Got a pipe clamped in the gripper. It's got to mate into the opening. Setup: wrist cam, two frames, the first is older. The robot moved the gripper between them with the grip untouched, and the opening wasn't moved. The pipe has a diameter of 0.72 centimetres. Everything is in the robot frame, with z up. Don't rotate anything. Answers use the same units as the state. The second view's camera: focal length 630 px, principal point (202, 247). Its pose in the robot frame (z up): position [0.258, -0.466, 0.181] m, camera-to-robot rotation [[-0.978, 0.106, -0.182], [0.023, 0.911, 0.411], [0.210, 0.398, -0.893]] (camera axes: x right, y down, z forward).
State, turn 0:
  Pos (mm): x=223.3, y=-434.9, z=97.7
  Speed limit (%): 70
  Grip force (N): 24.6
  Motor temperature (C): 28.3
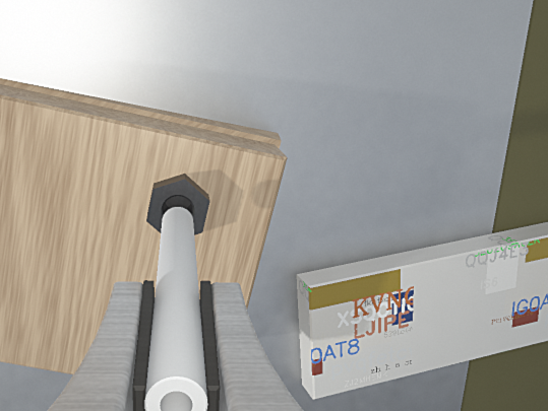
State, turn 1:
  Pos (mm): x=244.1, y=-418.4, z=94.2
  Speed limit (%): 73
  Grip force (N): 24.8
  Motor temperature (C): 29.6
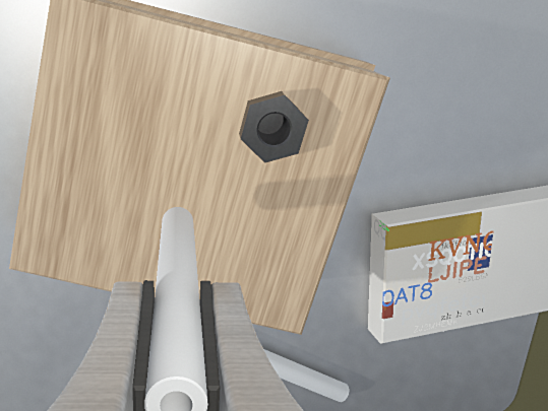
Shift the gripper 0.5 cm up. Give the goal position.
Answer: x=244.1, y=-418.4, z=99.2
